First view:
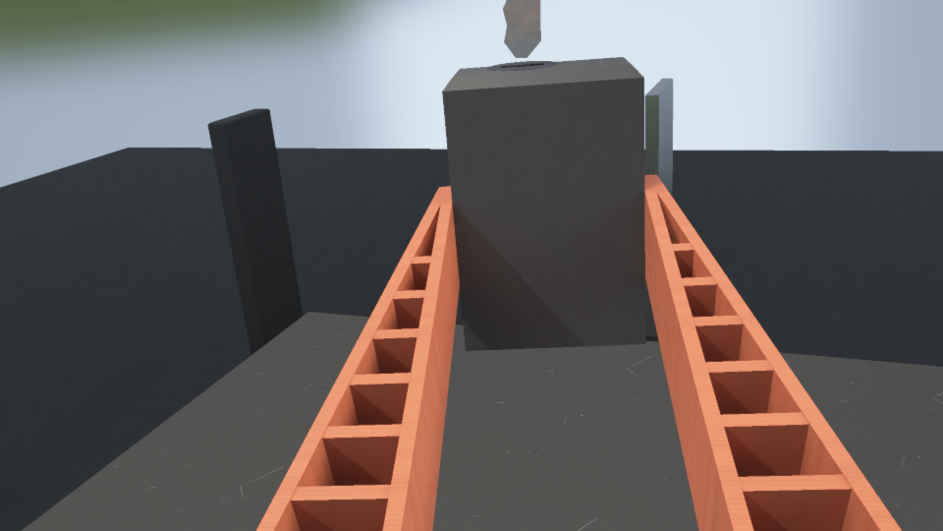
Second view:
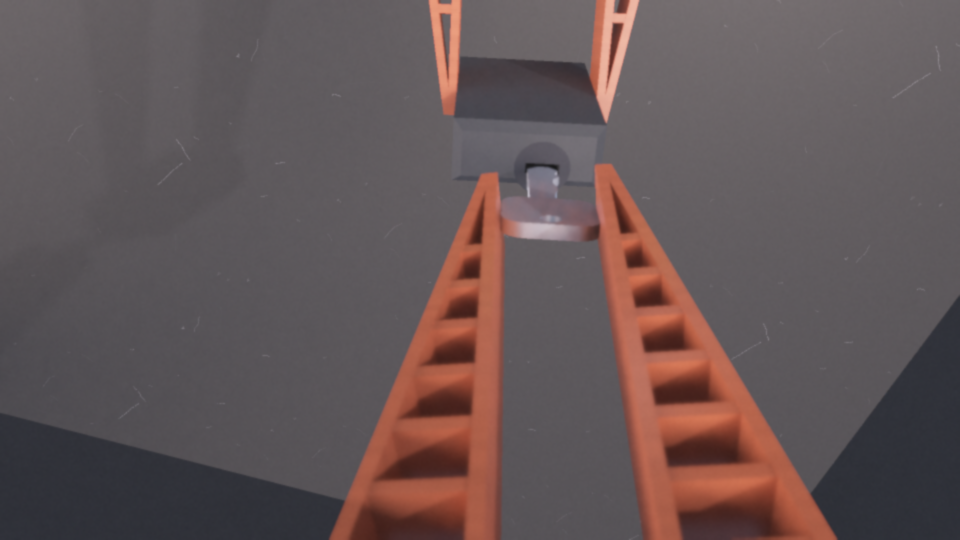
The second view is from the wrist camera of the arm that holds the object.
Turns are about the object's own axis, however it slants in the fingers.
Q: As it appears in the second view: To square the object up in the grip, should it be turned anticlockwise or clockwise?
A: Anticlockwise
